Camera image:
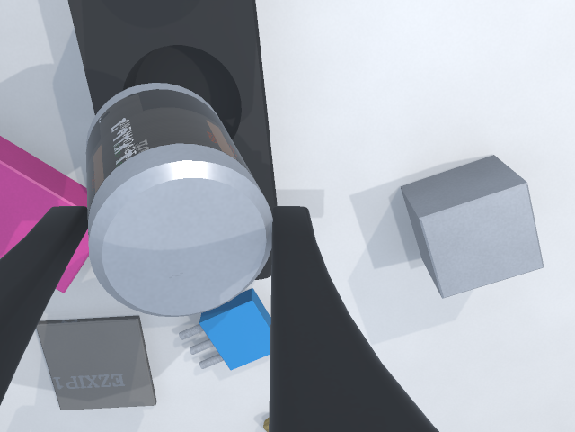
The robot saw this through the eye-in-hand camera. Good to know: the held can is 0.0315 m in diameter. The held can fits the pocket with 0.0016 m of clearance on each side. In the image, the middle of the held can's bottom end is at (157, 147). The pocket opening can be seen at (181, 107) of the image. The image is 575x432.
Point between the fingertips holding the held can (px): (180, 215)
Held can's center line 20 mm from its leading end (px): (168, 186)
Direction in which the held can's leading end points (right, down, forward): [-0.29, -0.51, 0.81]
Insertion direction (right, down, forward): [0.00, -0.41, 0.91]
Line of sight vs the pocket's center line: 16°
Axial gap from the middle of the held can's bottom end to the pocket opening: 35.6 mm
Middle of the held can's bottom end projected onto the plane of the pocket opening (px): (181, 112)
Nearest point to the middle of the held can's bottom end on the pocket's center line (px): (157, 141)

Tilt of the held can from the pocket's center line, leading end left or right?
Left

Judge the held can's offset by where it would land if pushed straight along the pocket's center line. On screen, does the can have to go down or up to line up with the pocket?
Up

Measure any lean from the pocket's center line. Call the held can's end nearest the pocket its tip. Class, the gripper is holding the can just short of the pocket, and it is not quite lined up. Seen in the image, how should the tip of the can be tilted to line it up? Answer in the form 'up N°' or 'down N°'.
down 8°

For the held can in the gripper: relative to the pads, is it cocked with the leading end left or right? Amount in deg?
17° left
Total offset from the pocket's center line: 1.4 mm
